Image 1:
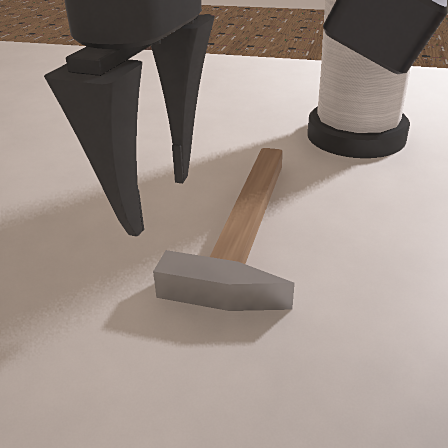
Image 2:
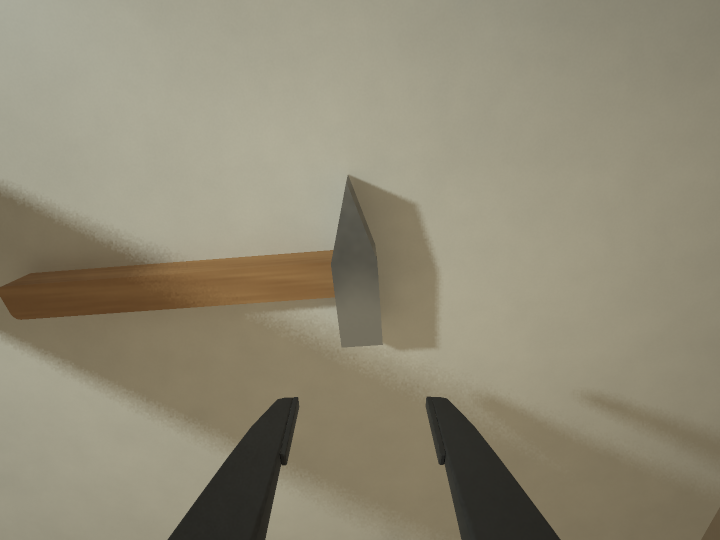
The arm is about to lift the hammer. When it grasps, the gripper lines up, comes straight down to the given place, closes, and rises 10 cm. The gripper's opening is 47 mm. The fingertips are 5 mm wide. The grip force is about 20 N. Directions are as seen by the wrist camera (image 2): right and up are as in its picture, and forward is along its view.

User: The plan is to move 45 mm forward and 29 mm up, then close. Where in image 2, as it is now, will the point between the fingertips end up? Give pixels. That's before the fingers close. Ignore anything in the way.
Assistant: (361, 308)

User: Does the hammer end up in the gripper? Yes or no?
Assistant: Yes
